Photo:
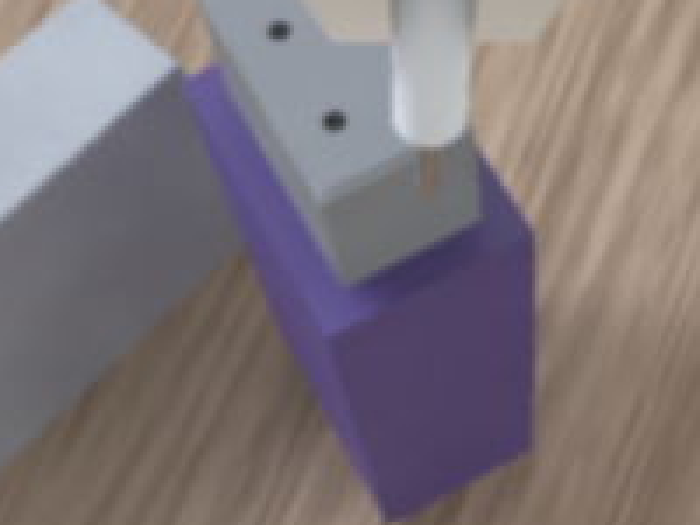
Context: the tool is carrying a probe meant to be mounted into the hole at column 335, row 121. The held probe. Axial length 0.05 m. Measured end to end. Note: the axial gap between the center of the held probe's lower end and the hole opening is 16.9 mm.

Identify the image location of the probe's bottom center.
(427, 202)
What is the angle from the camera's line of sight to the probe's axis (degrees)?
35
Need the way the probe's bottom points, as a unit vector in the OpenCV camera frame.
[-0.02, 0.44, 0.90]
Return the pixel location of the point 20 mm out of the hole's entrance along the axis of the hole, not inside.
(311, 18)
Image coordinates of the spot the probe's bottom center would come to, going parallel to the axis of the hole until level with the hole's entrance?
(437, 275)
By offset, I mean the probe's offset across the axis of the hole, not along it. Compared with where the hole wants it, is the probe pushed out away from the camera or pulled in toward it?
Pulled in
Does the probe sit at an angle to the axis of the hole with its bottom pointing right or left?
Left
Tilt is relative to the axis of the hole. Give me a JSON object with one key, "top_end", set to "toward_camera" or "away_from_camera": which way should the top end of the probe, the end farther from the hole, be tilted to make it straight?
{"top_end": "toward_camera"}
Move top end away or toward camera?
toward
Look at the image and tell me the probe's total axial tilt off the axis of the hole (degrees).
6
